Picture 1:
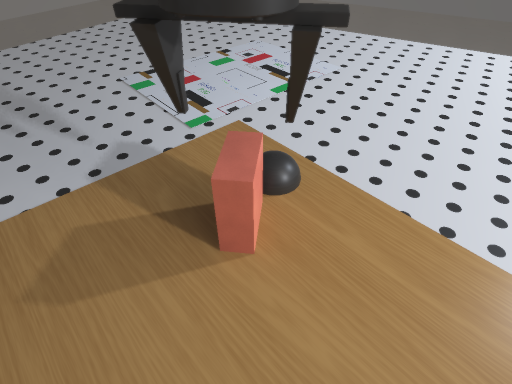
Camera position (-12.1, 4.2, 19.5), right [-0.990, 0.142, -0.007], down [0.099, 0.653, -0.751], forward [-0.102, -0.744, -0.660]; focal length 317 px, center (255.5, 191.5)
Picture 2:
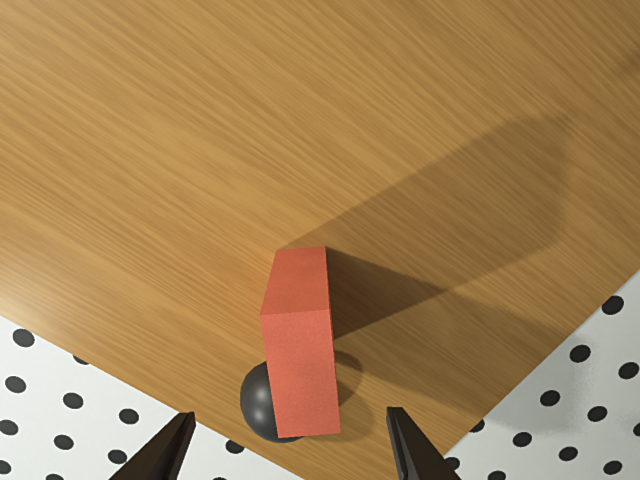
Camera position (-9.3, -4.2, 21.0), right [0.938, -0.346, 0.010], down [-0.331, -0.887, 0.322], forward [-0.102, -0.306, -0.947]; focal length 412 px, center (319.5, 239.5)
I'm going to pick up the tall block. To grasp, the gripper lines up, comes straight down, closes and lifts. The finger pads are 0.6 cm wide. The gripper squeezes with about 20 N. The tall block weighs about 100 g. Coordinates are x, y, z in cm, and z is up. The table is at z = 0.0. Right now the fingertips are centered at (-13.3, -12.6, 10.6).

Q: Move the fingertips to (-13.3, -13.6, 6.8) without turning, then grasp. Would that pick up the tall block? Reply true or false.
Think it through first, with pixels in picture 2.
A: Open fingertips: (232, 367) and (377, 363)
Their height above the table: 6.8 cm
Way in: clear.
The fingers overlap it by 0.3 cm from their tips.
Width at the pads: 2.6 cm
Once gripped, the pads press on it head-on.
Weight: about 100 g
Center of mass: (304, 330), 0.4 cm horizontally from the middle of where it's gripped
The pads can hold that.
Answer: true

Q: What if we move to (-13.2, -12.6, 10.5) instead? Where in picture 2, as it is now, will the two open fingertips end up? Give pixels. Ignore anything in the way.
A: (198, 414) and (387, 409)

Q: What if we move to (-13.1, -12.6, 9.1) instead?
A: (211, 384) and (382, 379)

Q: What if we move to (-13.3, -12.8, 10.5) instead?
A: (199, 419) and (387, 414)

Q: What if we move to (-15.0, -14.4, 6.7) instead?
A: (201, 392) and (342, 389)

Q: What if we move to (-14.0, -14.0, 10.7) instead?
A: (191, 457) and (375, 452)

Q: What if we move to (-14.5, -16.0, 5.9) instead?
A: (232, 405) and (364, 401)
